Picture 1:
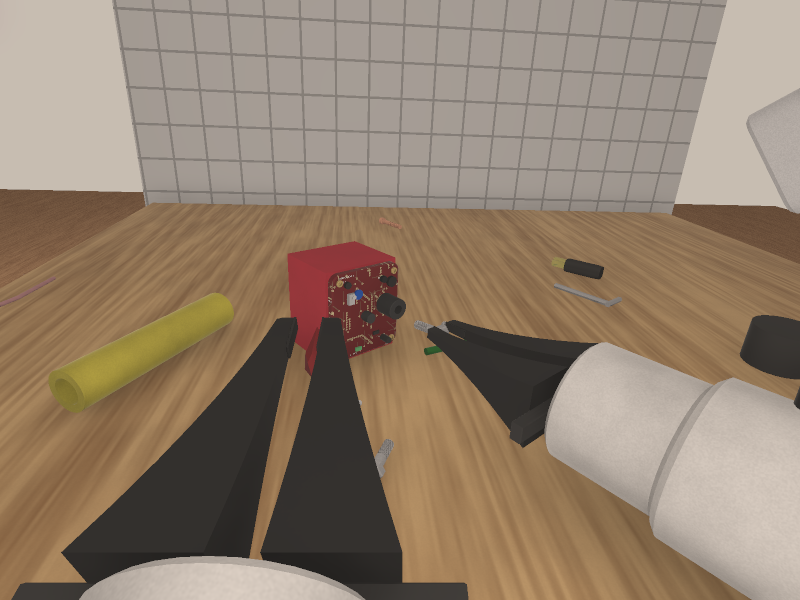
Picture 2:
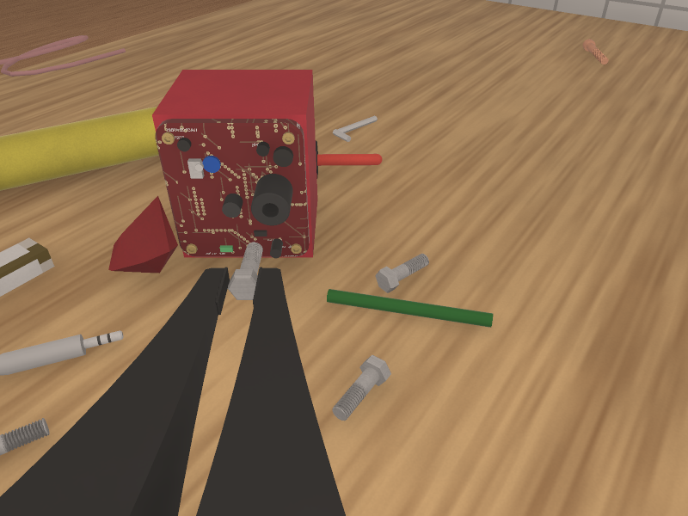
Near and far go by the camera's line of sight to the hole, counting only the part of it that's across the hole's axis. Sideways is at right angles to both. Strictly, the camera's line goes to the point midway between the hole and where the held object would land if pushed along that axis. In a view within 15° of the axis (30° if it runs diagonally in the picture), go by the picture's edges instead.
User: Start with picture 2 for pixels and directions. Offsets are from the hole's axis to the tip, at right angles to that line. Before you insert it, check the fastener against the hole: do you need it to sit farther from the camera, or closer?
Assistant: Closer
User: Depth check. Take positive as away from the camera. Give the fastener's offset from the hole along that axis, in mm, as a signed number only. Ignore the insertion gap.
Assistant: +2.2
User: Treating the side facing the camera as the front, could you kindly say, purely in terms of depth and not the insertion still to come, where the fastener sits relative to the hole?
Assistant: Behind it
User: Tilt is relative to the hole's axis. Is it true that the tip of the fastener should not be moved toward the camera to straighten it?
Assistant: No
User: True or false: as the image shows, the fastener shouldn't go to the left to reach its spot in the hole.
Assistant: True
